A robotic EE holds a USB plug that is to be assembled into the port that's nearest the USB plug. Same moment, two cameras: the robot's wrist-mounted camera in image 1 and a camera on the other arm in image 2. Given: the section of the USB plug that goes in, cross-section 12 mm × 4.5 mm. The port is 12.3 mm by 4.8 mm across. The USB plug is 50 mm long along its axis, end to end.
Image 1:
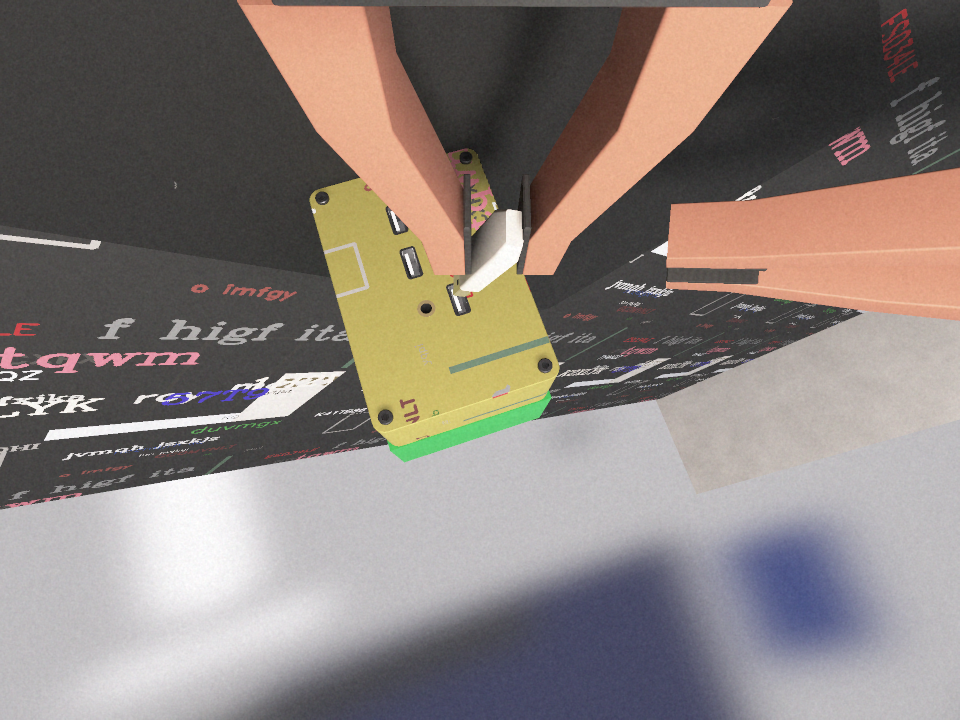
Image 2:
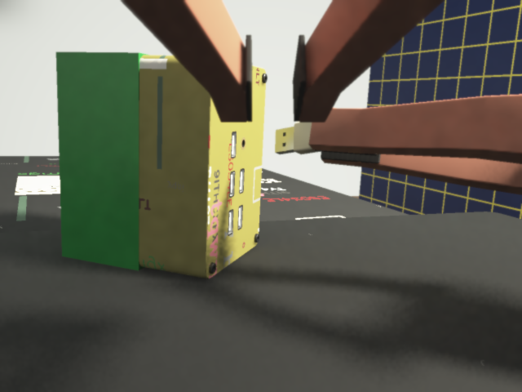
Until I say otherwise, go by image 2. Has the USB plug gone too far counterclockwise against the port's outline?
No
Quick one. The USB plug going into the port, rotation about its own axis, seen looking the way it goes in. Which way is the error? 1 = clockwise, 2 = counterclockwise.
1
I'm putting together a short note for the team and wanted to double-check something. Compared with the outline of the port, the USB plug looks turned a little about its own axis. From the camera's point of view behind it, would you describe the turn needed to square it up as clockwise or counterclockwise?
Counterclockwise
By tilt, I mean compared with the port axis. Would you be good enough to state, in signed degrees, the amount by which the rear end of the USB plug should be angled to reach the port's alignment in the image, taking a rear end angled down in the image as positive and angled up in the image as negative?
+12°
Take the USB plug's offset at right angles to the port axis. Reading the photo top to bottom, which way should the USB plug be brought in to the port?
Toward the bottom
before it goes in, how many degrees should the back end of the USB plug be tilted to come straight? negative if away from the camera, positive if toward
-17°
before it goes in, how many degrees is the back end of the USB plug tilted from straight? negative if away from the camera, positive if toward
+17°
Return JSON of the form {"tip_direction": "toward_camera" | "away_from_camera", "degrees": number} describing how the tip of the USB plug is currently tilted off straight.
{"tip_direction": "away_from_camera", "degrees": 17}
